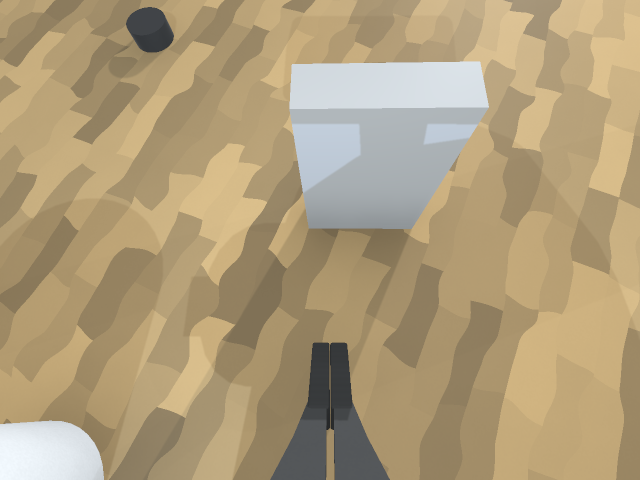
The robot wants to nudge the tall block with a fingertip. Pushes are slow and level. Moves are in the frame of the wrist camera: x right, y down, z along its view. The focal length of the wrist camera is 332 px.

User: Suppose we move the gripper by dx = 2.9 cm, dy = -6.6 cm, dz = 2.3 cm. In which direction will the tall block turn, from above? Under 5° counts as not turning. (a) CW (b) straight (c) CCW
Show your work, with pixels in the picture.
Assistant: The push goes from [329, 352] to [394, 184].
In the picture, it goes mostly up.
The center of mass is at [368, 169]. Projected to the push's height, it's at [362, 200].
The push's line passes right of the center of mass.
Pushing up, right of the center of mass, turns it counterclockwise.
Answer: c
